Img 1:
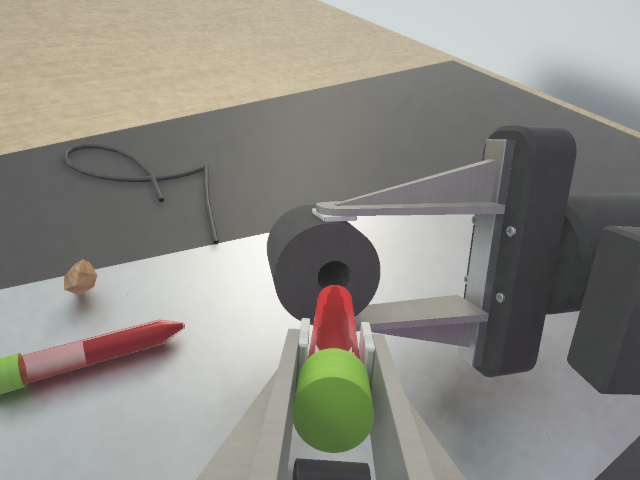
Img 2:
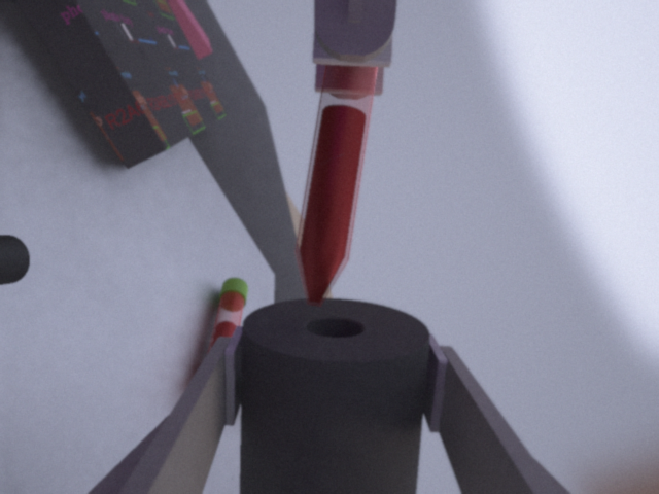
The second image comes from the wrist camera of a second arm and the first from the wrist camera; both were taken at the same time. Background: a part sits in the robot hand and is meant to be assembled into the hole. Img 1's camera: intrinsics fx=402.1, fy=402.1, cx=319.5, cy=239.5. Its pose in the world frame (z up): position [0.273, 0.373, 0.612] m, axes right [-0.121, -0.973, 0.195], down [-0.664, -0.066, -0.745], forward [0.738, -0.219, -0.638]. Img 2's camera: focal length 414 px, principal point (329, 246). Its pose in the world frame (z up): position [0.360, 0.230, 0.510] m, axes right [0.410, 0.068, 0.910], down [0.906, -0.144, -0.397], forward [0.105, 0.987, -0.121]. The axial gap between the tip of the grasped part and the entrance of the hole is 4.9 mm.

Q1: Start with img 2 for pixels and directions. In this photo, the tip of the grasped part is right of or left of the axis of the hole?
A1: Left
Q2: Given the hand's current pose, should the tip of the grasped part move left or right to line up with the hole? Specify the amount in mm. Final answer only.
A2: 5.3 mm right
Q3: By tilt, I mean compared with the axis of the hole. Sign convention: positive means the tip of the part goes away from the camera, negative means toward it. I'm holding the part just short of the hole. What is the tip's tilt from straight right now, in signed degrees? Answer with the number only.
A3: -14
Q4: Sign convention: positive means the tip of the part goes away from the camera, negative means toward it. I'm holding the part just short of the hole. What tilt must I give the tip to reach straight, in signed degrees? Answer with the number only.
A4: 14
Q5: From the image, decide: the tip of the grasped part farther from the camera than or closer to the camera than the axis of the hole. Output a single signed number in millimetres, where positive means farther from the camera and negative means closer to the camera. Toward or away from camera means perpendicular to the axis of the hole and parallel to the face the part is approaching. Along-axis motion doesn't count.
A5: 0.6
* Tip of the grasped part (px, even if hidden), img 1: (334, 293)
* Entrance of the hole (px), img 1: (334, 277)
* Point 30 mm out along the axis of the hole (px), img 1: (353, 306)
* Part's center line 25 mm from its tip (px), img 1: (334, 312)
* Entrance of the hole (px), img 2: (334, 326)
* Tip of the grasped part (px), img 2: (314, 305)
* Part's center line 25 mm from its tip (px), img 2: (329, 206)
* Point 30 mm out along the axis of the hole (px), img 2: (340, 204)
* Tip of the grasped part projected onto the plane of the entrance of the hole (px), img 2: (313, 324)
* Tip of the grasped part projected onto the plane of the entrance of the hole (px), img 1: (332, 289)
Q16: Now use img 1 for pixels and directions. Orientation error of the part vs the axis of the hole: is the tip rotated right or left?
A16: Right
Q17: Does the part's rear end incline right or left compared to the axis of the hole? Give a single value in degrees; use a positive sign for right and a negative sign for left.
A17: -14
